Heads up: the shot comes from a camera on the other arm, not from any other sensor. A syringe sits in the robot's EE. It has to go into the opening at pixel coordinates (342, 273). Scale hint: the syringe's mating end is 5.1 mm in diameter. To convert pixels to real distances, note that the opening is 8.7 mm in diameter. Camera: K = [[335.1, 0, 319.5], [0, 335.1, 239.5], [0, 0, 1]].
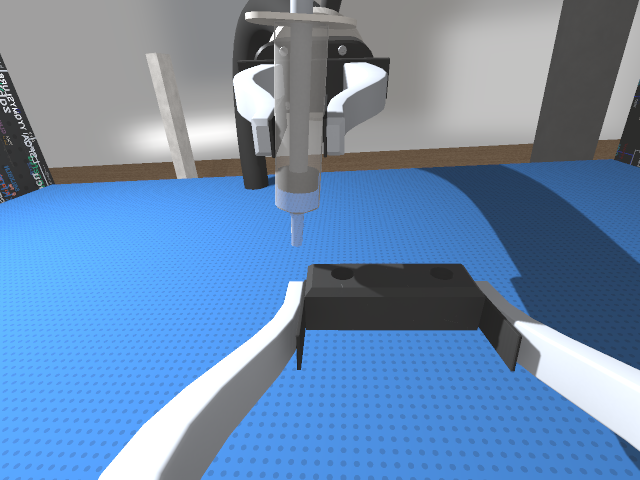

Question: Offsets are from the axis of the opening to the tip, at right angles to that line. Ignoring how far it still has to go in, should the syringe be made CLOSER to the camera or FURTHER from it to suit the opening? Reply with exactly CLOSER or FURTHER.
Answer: CLOSER

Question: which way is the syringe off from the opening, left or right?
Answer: left

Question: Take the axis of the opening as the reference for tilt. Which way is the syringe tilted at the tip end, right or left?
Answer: Left

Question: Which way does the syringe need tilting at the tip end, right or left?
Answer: Right
